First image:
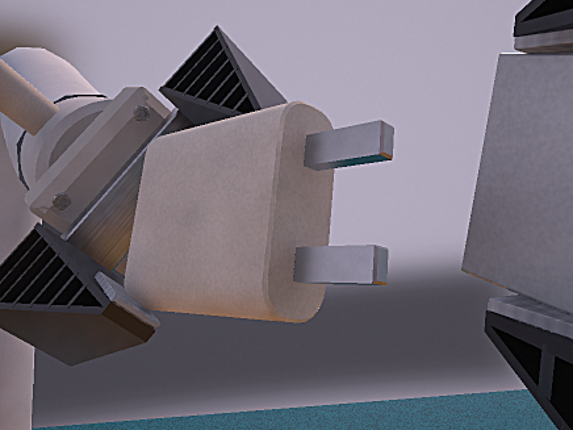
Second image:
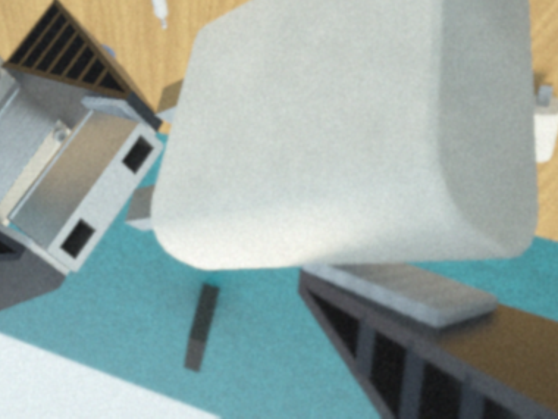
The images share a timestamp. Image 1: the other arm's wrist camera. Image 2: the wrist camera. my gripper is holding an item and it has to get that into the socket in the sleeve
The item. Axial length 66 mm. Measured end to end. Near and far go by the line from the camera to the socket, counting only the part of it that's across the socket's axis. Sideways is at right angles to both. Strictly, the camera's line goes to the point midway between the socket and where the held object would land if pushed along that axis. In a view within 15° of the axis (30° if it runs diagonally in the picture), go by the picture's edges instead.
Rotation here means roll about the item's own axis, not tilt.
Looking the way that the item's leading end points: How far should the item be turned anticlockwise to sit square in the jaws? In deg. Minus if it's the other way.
23.8
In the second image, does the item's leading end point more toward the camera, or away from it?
away
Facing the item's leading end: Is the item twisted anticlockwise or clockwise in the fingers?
anticlockwise
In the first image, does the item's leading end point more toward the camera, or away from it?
toward
